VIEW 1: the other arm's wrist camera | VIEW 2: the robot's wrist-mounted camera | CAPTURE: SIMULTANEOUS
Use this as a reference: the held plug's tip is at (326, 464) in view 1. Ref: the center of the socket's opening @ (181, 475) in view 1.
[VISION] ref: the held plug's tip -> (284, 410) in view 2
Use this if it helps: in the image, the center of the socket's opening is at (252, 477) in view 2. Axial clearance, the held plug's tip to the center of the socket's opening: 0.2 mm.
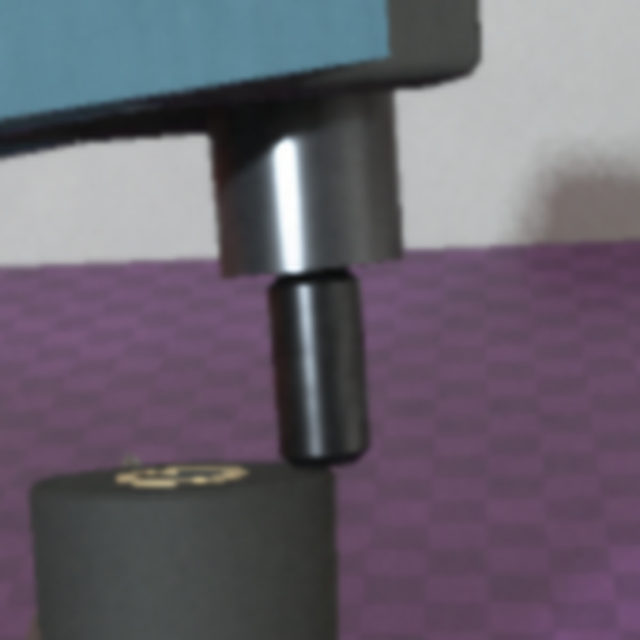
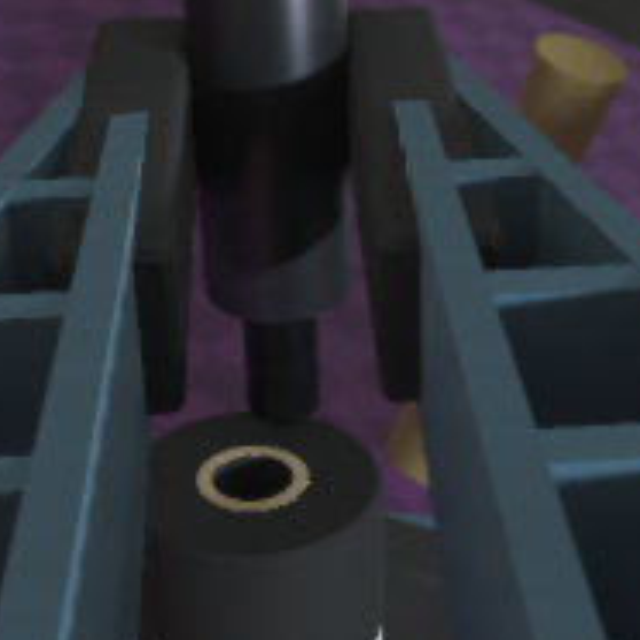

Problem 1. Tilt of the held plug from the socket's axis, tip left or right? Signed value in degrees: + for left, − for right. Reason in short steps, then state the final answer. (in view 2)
Tip at (284, 410)
30 mm back along its center line: (266, 35)
If it were straight, that would be at (273, 27)
The difference has a component of 7.5 px left
At about 15.01 px/mm, that's 7.5 / 15.01 = 0.5 mm
Its tail end leans asin(0.5 / 30) = 1° that way, so its tip points right
=> -1
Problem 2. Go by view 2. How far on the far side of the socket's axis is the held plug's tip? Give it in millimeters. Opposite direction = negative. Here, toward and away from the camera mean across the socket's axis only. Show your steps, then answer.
View 2: tip at (284, 410), socket at (252, 477)
View 1: tip at (326, 464), socket at (181, 475)
Let g be the gap along the axis, d the offset away from view 2's camera, and s the offset to the right in view 2
s ≈ 2.5 mm
In view 2 it looks 4.8 mm out along the axis: 0.82 g + 0.57 d - 0.01 s = 4.8
In view 1 it looks 8.6 mm across the axis (right is positive): 0.95 d + 0.31 s = 8.6
Solving: g = 0.2 mm, d = 8.2 mm
=> 8.2
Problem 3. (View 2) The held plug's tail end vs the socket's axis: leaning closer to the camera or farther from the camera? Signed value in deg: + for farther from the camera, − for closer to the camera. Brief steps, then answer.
If it were straight, the held plug would be seen about 58° from end-on
It's seen about 55° from end-on
Its tail end leans 58 - 55 = 3° closer to the camera, so its tip points farther from the camera
=> -3
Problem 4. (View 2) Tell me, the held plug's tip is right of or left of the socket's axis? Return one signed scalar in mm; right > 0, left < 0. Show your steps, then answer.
Tip at (284, 410), socket at (252, 477)
Gap along the axis ≈ 0.2 mm
Pushed straight in, it lands at (284, 412)
Its miss has a component of 33.7 px right
Scale that way ≈ 13.76 px/mm
Offset = 33.7 / 13.76 = 2.4 mm
=> 2.4
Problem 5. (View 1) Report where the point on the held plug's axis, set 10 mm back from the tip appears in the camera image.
(313, 288)
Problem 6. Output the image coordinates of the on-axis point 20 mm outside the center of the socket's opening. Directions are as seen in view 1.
(163, 108)
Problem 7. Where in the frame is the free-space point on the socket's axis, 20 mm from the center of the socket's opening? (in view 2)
(242, 219)
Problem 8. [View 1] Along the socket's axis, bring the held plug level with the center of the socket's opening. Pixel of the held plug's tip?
(326, 468)
